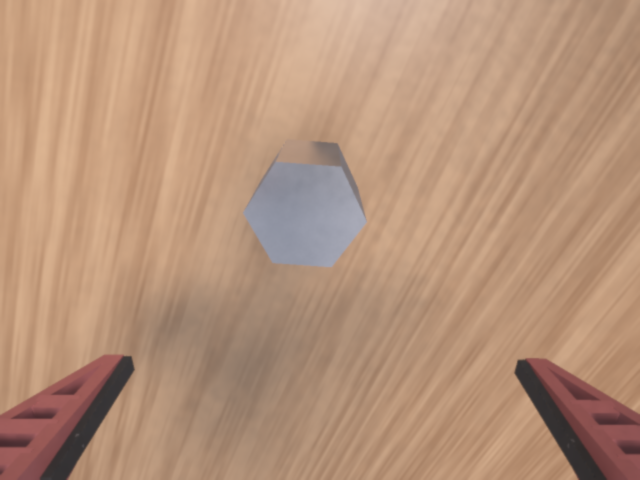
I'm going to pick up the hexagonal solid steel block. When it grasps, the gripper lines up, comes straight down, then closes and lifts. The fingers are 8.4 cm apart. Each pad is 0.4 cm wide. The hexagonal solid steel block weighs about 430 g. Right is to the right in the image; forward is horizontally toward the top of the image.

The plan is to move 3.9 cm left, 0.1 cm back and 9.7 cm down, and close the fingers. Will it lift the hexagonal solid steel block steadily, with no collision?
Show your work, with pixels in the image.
Open fingertips: [144, 213] and [331, 214]
Their height above the table: 0.9 cm
Way in: a finger hits the hexagonal solid steel block at [334, 242].
Answer: No

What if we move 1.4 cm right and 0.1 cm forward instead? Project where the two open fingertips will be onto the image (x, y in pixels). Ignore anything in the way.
[194, 357] and [579, 361]

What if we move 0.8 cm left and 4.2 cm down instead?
[168, 270] and [432, 272]
